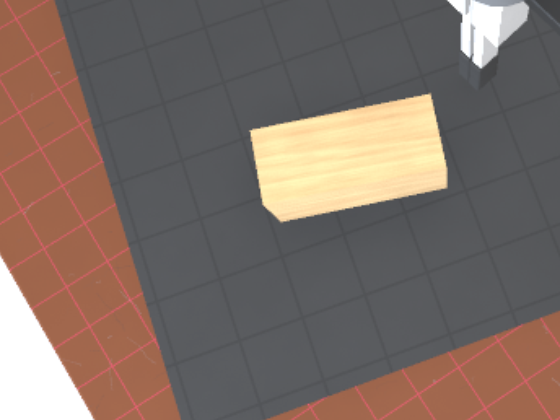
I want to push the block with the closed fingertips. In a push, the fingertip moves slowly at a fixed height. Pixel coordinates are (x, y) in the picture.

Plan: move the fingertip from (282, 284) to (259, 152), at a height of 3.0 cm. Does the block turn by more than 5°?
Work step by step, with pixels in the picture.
In the picture, it goes mostly up.
The center of mass is at (353, 160). Projected to the push's height, it's at (350, 153).
The push's line passes left of the center of mass.
Pushing up, left of the center of mass, turns it clockwise.
Answer: Yes.
